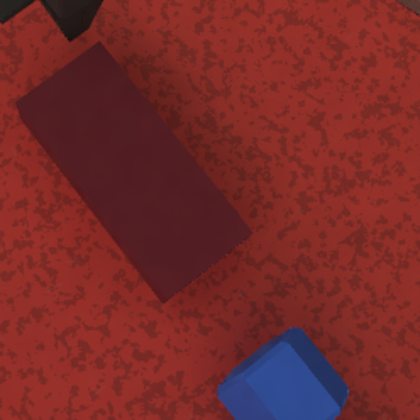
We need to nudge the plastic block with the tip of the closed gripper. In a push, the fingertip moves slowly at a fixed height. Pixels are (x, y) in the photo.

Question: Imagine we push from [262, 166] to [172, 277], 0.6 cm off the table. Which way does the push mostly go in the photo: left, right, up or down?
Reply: down

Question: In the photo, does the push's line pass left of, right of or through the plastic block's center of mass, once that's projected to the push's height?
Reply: Right of it

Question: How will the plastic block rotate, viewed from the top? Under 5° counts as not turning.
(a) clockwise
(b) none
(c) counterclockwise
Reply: a
